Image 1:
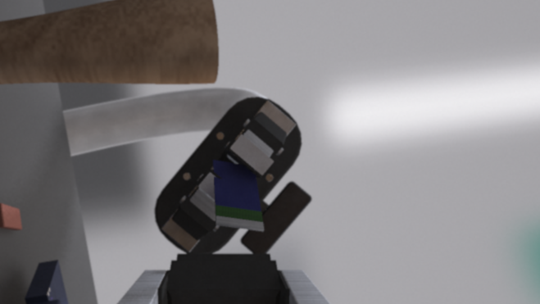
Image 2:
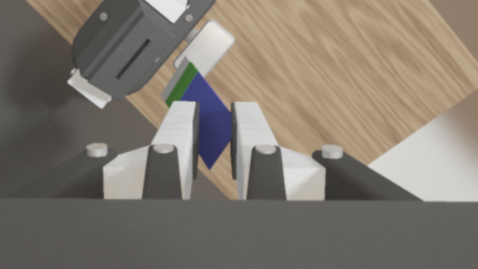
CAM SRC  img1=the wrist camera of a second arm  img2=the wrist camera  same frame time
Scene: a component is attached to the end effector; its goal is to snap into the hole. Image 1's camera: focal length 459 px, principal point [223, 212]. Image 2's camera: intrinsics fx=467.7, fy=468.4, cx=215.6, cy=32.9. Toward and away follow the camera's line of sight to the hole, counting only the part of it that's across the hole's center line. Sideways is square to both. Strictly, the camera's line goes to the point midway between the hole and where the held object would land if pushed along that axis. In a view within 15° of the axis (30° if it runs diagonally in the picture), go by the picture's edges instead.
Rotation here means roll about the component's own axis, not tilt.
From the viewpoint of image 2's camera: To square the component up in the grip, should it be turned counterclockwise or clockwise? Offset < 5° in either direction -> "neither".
Counterclockwise

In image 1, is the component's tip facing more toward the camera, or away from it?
Toward
